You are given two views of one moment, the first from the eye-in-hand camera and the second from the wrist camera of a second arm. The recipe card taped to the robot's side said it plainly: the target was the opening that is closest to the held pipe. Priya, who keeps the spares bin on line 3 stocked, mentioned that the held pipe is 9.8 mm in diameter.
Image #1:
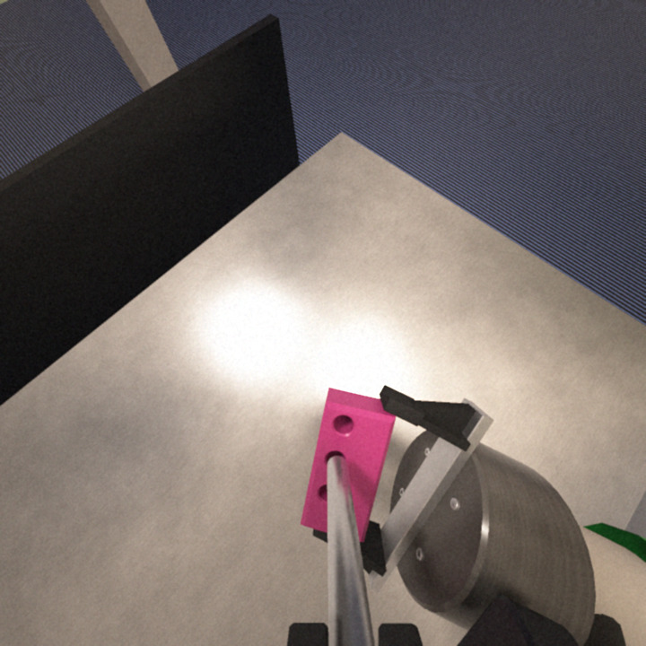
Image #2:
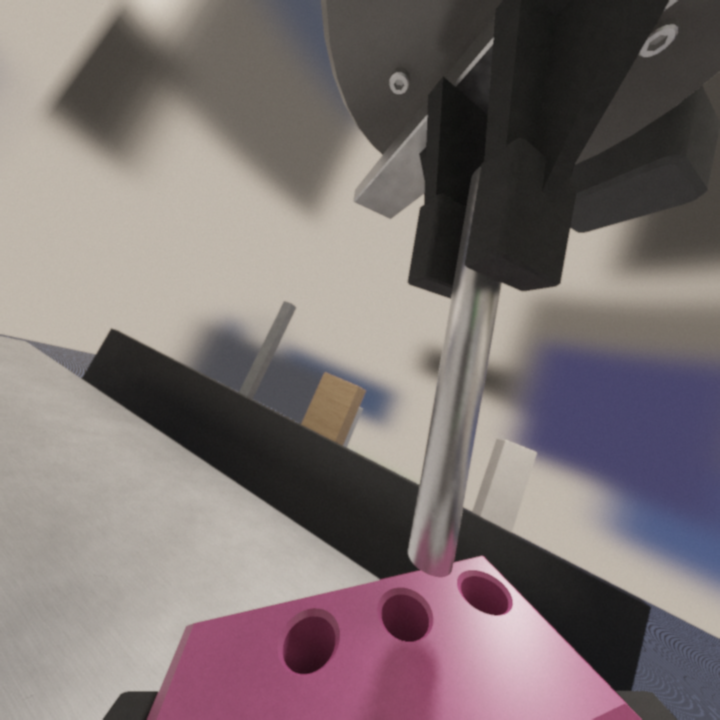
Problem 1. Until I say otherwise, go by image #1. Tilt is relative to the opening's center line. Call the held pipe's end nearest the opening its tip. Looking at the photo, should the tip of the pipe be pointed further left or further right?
It should be pointed further right.
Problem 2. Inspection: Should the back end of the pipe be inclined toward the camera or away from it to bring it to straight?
The back end should be inclined 8° away from the camera.
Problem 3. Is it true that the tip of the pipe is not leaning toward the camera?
Yes
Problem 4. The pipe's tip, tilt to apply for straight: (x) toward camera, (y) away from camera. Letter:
x
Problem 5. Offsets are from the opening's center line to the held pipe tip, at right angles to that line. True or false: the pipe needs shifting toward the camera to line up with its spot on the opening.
False
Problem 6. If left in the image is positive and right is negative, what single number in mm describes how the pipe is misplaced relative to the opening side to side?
-1.0 mm
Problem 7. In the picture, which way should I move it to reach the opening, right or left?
left
